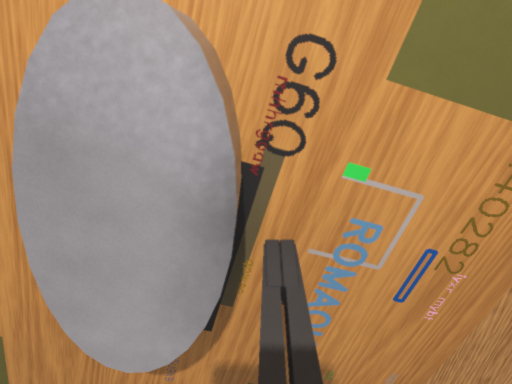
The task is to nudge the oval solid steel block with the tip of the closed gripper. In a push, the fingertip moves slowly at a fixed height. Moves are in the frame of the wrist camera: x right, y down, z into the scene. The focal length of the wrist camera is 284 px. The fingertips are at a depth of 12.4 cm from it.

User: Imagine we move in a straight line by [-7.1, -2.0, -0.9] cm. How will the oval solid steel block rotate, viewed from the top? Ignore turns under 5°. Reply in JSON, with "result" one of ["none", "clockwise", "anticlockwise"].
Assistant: {"result": "anticlockwise"}

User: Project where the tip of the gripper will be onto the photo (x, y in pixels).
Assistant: [104, 205]
